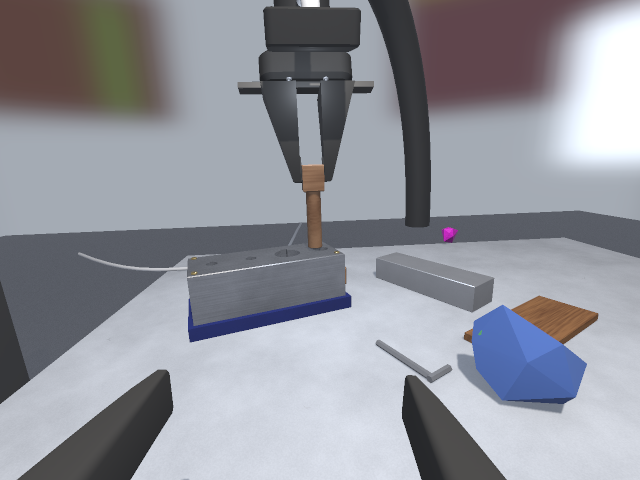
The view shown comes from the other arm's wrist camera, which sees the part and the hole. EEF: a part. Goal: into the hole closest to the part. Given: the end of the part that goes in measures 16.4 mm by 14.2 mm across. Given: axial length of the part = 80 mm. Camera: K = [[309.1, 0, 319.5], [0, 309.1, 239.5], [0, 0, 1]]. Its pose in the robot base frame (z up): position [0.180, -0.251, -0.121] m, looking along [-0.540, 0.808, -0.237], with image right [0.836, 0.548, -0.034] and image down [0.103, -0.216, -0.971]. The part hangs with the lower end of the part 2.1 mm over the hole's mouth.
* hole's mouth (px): (320, 248)
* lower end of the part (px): (315, 246)
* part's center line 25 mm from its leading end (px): (314, 222)
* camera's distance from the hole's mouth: 30.8 cm
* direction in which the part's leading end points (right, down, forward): [0.03, 0.97, 0.24]
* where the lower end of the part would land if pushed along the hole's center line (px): (315, 248)
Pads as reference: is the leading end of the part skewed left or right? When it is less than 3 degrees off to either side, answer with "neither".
neither
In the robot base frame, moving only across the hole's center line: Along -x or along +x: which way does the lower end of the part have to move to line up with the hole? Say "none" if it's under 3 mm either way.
+x
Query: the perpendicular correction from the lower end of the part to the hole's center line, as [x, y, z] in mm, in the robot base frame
[4.1, 3.0, 0.0]
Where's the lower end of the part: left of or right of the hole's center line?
left
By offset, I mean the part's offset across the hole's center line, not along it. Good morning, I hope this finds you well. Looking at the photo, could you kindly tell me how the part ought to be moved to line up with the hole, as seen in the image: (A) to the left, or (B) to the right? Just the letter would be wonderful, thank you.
B
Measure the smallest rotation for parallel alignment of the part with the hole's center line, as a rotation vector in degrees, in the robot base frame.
[0, 0, 0]
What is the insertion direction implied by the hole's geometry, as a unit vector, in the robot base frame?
[0.00, 0.00, -1.00]
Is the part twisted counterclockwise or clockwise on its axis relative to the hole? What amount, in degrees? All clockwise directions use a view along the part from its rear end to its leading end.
Hard to tell from this view: somewhere between 34 degrees clockwise and 5 degrees clockwise. I'd look again from closer, or from another side.
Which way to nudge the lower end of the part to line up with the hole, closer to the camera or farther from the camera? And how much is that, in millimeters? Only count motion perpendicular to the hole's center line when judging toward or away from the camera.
Unclear from this view: somewhere between 4.0 mm closer and 12.0 mm farther. I'd look again from closer, or from another side.
